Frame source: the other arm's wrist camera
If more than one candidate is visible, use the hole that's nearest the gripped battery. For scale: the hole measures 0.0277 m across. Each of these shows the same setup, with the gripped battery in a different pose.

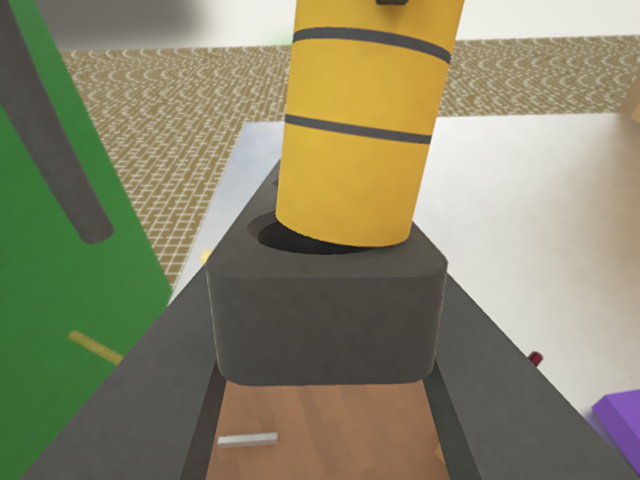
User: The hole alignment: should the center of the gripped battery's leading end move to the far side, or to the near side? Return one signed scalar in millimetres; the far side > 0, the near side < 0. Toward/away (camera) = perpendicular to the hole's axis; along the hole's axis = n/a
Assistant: 3.5
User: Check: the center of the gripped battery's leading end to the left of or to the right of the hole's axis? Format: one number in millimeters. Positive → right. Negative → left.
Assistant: 3.6
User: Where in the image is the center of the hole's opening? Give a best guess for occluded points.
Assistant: (324, 224)
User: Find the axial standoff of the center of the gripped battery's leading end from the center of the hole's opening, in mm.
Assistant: 1.7 mm

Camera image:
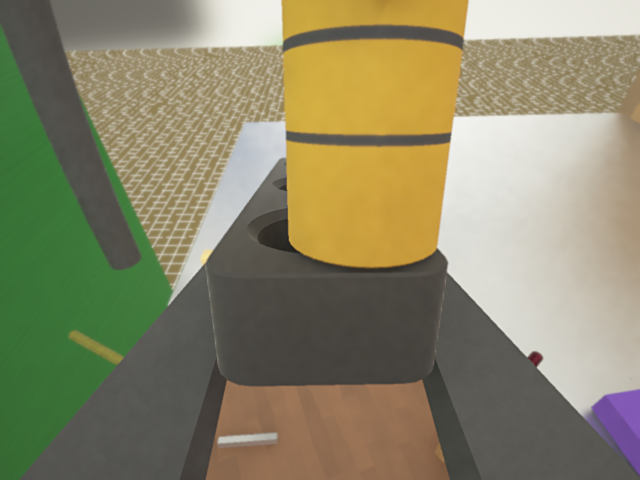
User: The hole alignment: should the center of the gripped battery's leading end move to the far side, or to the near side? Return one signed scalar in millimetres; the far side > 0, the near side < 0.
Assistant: 9.6
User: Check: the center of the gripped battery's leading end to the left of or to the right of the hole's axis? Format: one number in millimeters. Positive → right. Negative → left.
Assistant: 7.2
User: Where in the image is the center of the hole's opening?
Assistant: (324, 224)
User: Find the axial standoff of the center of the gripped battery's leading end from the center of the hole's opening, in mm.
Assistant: 0.9 mm

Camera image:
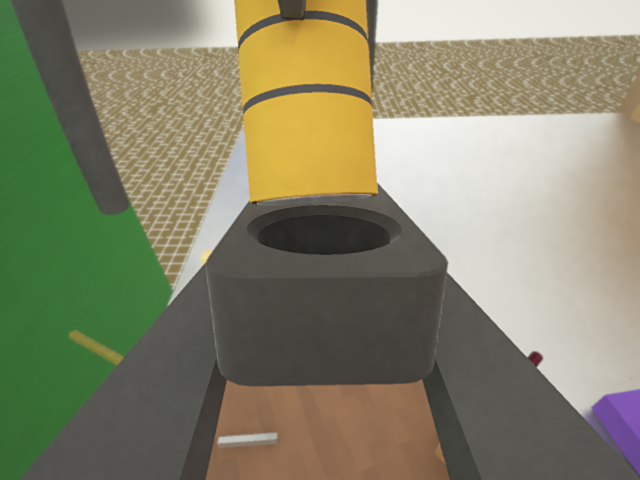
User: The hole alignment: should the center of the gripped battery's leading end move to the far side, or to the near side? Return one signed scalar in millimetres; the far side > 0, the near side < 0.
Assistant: -1.0
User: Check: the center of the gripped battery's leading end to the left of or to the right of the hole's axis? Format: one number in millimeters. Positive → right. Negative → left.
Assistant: -2.0
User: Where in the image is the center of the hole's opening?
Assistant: (324, 224)
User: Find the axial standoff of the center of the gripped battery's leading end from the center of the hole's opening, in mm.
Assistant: 4.8 mm

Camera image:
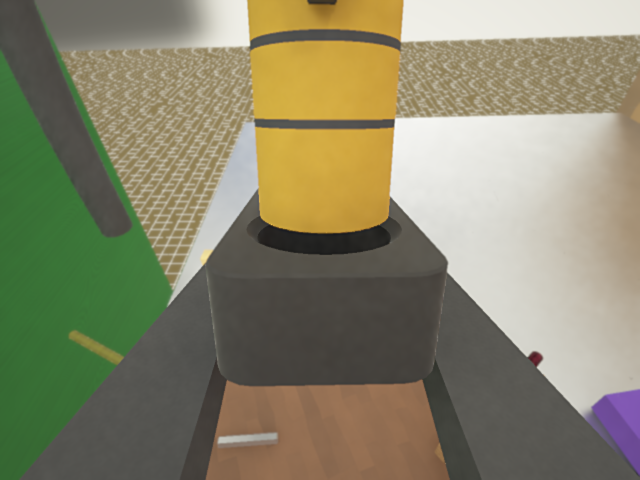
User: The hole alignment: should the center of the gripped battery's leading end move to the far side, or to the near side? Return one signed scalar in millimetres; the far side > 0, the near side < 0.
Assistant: 0.0
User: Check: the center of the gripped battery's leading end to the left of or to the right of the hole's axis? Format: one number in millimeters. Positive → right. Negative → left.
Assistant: 0.0
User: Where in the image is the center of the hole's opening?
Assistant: (324, 224)
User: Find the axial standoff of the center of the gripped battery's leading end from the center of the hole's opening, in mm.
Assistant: 2.5 mm

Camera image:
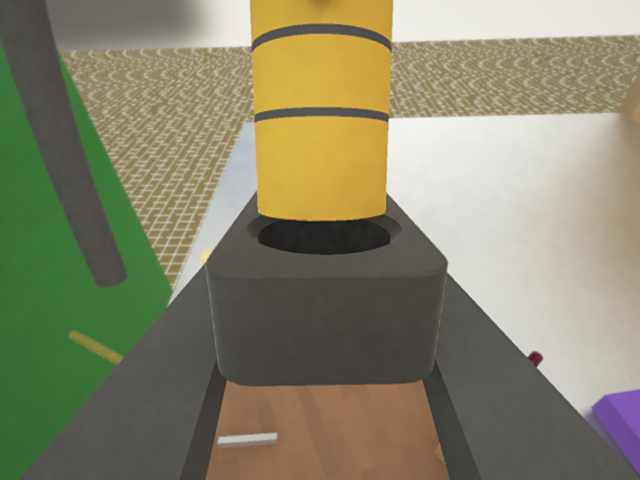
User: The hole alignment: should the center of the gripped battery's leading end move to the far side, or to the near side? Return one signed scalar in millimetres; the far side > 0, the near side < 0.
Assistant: -0.6
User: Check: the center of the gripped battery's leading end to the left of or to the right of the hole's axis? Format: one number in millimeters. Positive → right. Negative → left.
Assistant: -0.5
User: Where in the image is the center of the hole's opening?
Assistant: (324, 224)
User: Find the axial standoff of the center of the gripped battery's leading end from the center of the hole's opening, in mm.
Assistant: 2.7 mm

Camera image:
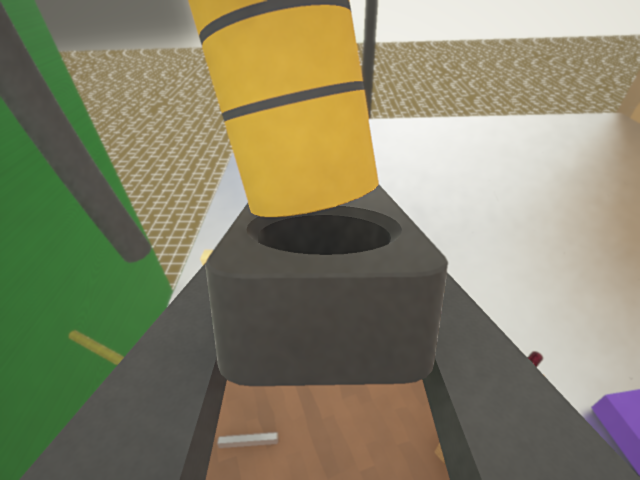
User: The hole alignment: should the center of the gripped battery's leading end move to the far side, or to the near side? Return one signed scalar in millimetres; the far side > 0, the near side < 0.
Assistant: 0.4
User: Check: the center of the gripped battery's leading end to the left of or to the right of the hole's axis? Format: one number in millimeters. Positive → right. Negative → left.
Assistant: -2.0
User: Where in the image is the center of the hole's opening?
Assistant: (324, 224)
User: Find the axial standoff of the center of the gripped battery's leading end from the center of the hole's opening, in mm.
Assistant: 6.3 mm

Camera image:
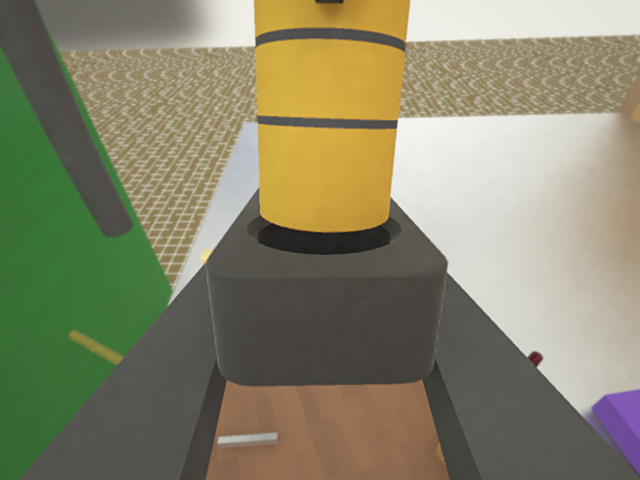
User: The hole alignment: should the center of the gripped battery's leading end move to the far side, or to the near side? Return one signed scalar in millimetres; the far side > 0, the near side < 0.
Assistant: 0.0
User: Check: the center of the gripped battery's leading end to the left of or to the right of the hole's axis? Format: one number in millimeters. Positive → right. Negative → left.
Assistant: 0.0
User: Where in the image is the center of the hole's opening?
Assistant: (324, 224)
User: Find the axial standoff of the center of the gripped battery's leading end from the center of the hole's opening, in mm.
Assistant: 2.6 mm

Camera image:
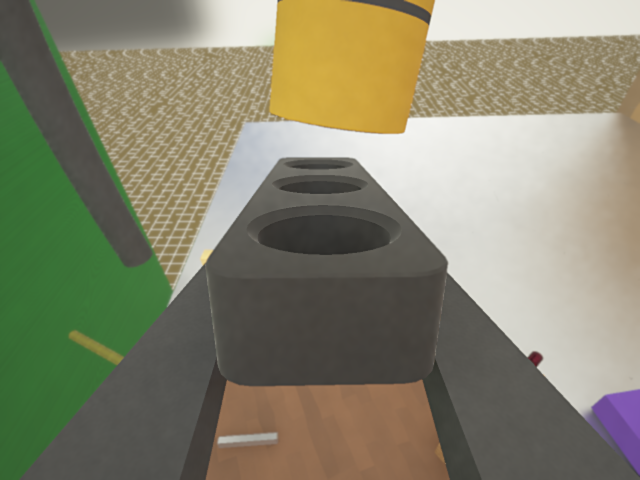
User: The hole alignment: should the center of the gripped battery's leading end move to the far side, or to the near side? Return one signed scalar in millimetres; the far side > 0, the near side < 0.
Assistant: -1.7
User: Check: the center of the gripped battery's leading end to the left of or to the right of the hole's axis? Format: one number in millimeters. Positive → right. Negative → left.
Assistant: 2.4
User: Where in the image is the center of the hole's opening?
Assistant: (324, 224)
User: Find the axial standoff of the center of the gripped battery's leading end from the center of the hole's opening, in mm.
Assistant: 20.2 mm
